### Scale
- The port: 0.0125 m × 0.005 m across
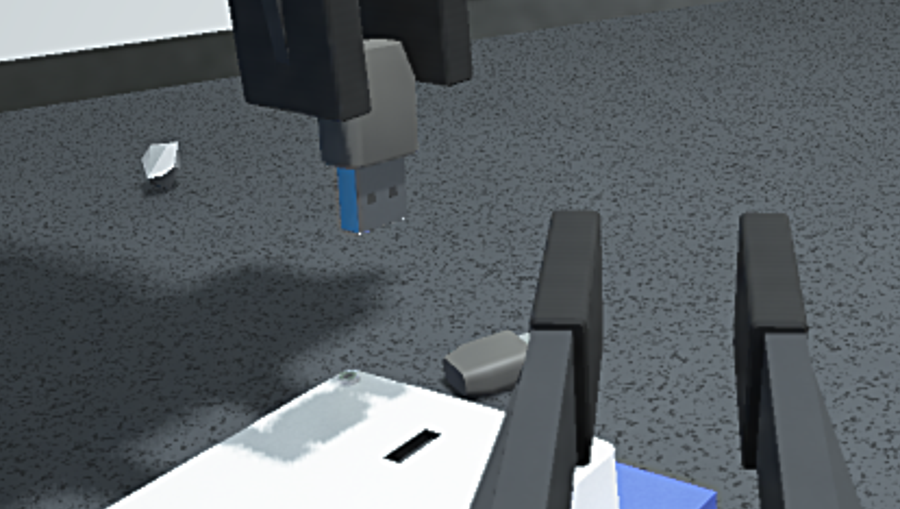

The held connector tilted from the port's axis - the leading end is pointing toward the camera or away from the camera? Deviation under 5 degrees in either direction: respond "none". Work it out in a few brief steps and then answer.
If it were straight, the held connector would be seen about 71° from end-on
It's seen about 73° from end-on
Its back end leans 73 - 71 = 2° away from the camera, so its leading end points toward the camera
So: none
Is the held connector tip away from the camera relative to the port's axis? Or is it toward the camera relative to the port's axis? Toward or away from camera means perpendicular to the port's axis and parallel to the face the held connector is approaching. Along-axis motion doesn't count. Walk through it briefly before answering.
Leading end at (375, 223), port at (412, 445)
Gap along the axis ≈ 47.1 mm
Pushed straight in, it lands at (414, 451)
Its miss has a component of 5.6 px toward the camera
Scale that way ≈ 2.58 px/mm
Offset = 5.6 / 2.58 = 2.2 mm
So: Toward
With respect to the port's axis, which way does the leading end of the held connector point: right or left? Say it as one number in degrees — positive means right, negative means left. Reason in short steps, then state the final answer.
Leading end at (375, 223)
30 mm back along its center line: (364, 51)
If it were straight, that would be at (345, 53)
The difference has a component of 19.1 px right
At about 6.16 px/mm, that's 19.1 / 6.16 = 3.1 mm
Its back end leans asin(3.1 / 30) = 6° that way, so its leading end points left
So: -6
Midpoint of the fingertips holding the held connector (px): (363, 90)
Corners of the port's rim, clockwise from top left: (380, 458), (425, 428), (443, 434), (400, 464)
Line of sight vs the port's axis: 60 degrees
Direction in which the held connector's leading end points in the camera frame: [-0.03, 0.92, 0.38]
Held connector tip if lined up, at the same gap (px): (373, 220)
